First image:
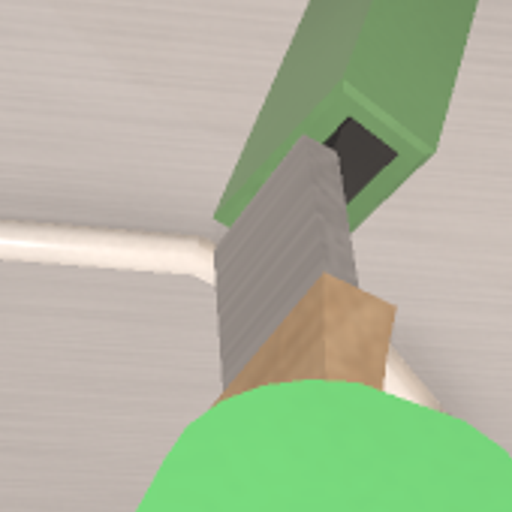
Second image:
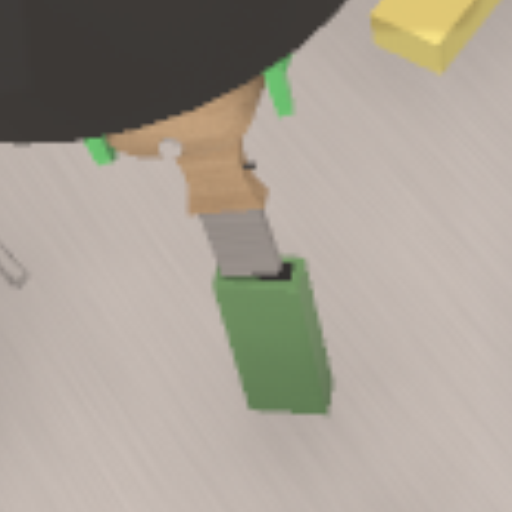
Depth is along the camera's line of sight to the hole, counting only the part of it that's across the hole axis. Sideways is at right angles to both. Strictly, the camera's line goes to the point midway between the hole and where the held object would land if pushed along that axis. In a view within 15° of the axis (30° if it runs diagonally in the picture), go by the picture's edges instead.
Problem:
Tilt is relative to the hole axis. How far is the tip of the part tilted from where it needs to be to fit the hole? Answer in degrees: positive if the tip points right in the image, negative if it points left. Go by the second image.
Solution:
+4°

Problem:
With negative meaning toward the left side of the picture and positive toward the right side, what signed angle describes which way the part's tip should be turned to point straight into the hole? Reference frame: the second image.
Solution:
-4°

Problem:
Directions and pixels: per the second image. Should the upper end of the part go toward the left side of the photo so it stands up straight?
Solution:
No

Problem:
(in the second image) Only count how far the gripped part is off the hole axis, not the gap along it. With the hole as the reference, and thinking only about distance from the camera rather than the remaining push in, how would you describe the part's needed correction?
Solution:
Further from the camera

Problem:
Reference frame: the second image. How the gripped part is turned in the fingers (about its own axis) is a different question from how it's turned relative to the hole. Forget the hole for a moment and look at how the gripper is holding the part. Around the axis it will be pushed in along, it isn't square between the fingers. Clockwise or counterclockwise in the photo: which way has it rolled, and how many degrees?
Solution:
clockwise, 18 degrees

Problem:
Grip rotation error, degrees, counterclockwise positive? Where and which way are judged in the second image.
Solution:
-18°

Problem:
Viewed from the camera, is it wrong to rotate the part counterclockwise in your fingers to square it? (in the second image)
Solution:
No

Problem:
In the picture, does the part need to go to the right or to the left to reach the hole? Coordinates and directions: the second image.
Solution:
It needs to go to the right.

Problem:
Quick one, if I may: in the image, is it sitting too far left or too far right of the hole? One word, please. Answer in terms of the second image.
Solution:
left

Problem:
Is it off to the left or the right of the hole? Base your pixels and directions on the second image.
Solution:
left

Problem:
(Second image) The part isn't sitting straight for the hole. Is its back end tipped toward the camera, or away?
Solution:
Away
